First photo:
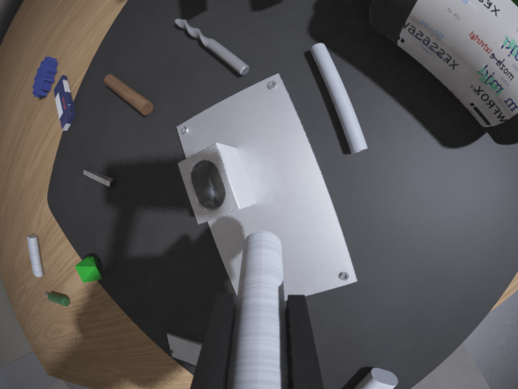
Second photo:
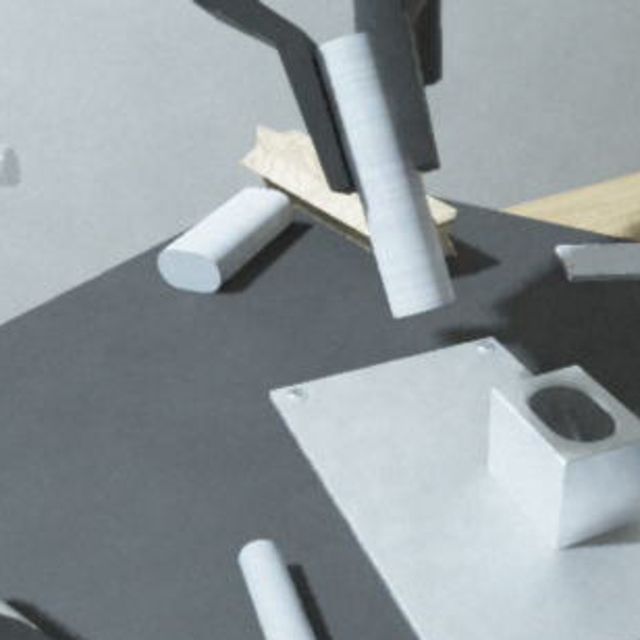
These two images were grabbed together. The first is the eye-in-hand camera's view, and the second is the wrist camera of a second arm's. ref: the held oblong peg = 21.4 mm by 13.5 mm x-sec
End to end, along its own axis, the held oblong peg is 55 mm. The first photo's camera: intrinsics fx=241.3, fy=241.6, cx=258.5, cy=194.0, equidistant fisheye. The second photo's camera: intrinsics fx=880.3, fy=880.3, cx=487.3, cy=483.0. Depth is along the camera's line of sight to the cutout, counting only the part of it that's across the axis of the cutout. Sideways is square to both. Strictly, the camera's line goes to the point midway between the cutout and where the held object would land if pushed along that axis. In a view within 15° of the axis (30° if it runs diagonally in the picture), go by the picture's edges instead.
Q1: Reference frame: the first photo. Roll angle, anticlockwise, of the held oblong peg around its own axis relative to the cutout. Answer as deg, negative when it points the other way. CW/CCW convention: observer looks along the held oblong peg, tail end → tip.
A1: -26
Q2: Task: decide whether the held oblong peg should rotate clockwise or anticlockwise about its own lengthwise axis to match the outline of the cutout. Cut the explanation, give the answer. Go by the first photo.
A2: Anticlockwise
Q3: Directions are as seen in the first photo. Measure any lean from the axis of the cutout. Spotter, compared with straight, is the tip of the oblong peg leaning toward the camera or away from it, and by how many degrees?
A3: Away from the camera, 4°
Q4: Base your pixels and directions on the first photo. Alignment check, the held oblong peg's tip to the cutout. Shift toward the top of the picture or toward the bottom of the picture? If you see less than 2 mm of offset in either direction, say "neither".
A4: Up
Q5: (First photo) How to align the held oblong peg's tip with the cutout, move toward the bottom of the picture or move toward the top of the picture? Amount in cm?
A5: 3.40 cm up
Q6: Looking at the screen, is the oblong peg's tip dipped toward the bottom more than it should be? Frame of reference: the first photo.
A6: No
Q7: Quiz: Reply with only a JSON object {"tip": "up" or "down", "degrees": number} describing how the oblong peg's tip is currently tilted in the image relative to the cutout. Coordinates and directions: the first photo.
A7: {"tip": "up", "degrees": 28}
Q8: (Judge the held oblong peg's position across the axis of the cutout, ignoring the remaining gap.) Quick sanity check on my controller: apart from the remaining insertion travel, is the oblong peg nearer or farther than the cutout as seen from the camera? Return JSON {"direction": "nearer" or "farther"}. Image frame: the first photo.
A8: {"direction": "nearer"}
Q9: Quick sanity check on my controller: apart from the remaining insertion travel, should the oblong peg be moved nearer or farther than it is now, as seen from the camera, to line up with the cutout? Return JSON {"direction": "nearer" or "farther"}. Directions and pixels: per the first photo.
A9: {"direction": "farther"}
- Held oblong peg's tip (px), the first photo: (262, 254)
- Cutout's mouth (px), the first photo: (206, 184)
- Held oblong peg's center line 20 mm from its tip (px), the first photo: (260, 297)
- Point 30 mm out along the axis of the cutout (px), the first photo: (162, 187)
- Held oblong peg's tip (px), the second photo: (425, 307)
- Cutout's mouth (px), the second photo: (571, 410)
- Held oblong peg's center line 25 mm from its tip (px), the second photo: (392, 193)
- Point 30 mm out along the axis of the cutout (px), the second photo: (585, 280)
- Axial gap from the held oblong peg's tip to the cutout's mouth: 1.25 cm
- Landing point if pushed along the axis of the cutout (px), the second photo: (426, 355)
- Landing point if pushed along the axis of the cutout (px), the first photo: (270, 245)
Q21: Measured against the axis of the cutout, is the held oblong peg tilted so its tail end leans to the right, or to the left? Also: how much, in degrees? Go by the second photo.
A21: 17° left
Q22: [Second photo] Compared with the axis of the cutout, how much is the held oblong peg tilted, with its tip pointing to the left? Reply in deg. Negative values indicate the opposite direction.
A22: -17
